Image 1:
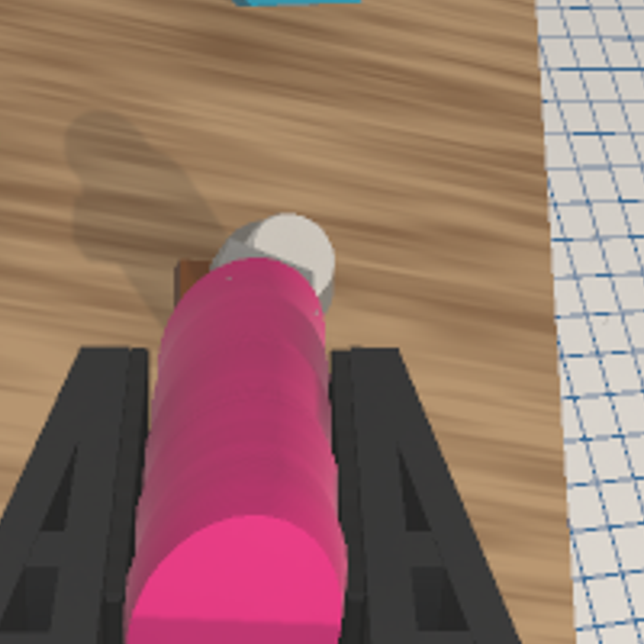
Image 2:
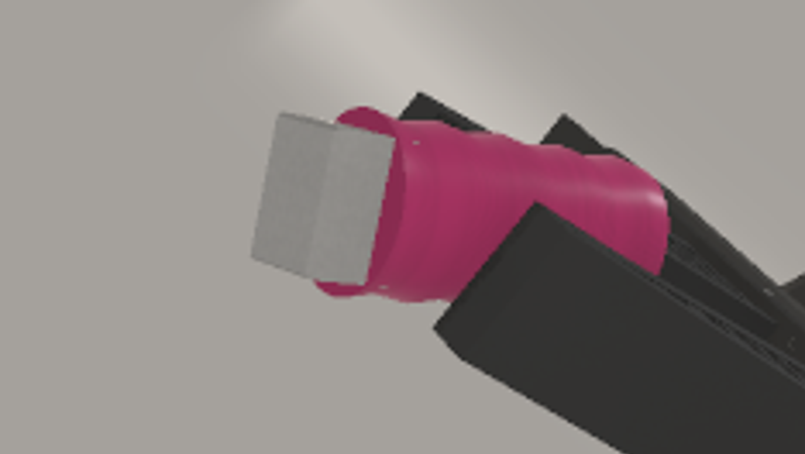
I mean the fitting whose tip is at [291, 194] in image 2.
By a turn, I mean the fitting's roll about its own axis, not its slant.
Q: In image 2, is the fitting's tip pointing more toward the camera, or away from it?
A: Toward
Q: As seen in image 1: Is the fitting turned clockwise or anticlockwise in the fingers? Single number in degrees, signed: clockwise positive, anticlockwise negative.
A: 22
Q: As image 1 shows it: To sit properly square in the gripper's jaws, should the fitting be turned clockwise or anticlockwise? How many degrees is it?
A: Anticlockwise, 22 degrees
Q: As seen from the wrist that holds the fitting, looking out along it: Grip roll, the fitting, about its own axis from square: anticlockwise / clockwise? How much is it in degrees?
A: Clockwise, 22 degrees
